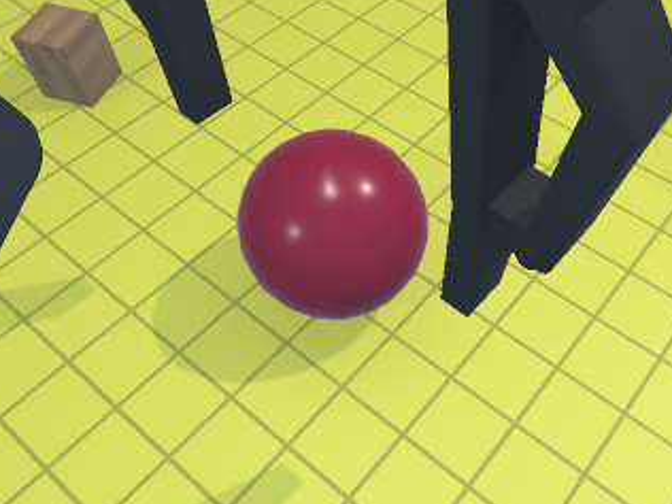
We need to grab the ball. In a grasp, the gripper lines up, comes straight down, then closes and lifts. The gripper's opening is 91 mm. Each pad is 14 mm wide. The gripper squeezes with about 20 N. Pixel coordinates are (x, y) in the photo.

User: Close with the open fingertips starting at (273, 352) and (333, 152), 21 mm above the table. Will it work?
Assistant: Yes.
